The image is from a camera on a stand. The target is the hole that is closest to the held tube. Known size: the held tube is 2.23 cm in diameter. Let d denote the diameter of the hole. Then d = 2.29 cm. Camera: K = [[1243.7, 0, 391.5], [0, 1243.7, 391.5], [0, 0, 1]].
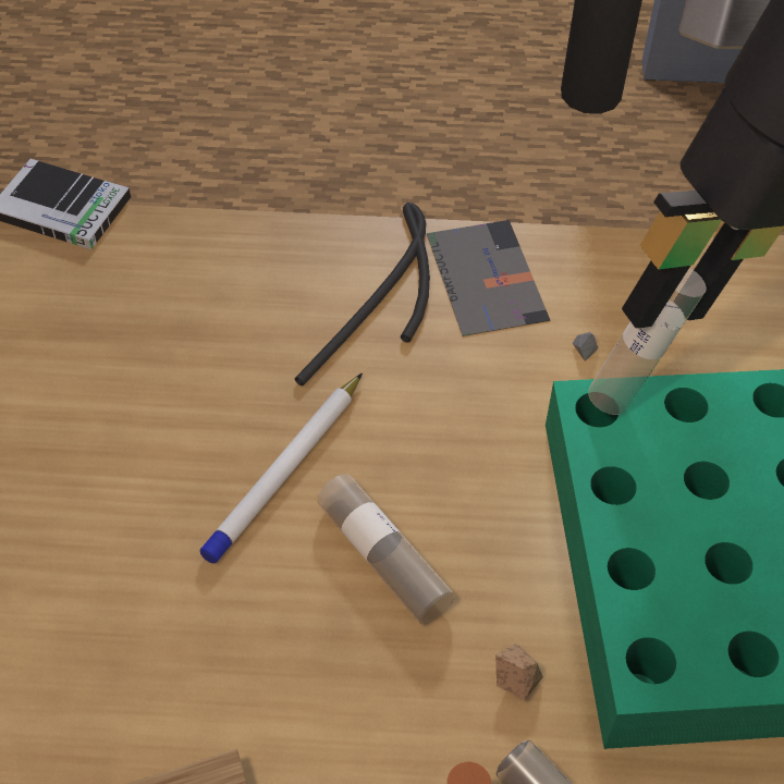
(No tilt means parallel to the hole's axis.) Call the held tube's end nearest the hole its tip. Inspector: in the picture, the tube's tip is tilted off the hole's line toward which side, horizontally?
Left
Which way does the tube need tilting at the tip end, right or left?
Right
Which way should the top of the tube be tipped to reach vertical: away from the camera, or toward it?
toward
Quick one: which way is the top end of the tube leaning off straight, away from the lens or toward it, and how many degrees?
Away from the lens, 10.3°
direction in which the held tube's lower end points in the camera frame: [-0.30, 0.65, 0.70]
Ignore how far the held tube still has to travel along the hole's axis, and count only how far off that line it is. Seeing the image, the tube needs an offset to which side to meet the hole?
The left
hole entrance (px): x=597, y=409
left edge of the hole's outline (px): x=575, y=404
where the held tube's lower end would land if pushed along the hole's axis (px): x=605, y=405
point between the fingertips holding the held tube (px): x=662, y=314
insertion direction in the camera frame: [-0.01, 0.61, 0.80]
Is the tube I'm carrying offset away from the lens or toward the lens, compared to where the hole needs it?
It's offset away from the lens.
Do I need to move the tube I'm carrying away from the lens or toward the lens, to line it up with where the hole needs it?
I need to move it toward the lens.
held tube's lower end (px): x=607, y=399
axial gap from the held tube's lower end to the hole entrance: 5 mm
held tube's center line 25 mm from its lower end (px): x=627, y=367
